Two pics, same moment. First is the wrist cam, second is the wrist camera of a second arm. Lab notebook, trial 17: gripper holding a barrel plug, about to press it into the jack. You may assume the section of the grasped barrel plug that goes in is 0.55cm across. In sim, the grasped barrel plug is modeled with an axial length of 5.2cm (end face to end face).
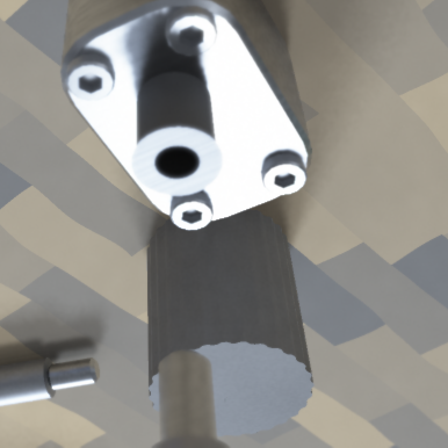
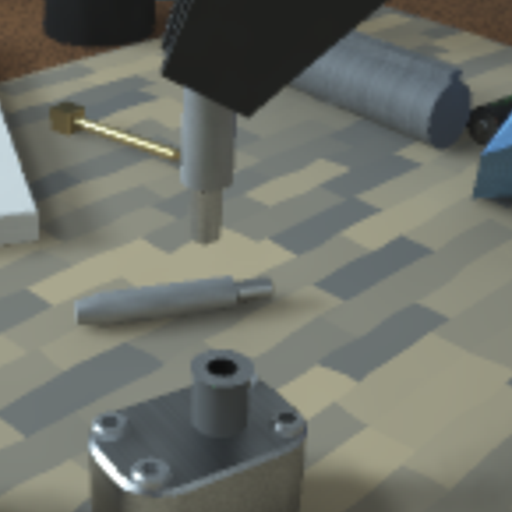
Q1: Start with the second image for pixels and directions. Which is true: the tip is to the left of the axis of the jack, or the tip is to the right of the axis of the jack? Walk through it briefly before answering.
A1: Tip at [204, 239], jack at [222, 367]
Gap along the axis ≈ 26.3 mm
Pushed straight in, it lands at [199, 367]
Its miss has a component of 22.8 px left
Scale that way ≈ 5.57 px/mm
Offset = 22.8 / 5.57 = 4.1 mm
So: left
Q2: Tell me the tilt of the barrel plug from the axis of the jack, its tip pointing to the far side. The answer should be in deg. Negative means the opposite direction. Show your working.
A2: Tip at [204, 239]
20 mm back along its center line: [209, 129]
If it were straight, that would be at [209, 128]
The difference has a component of 0.0 px to the near side
At about 2.47 px/mm, that's 0.0 / 2.47 = 0.0 mm
Its rear end leans asin(0.0 / 20) = 0° that way
So: 0
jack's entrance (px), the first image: [177, 162]
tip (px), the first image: [184, 360]
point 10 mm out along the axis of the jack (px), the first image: [180, 220]
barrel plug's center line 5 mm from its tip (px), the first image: [186, 403]
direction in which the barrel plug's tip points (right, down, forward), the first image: [0.00, -0.63, 0.78]
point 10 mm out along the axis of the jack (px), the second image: [224, 321]
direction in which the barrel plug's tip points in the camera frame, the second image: [-0.07, 0.87, 0.48]
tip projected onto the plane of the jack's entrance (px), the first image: [175, 185]
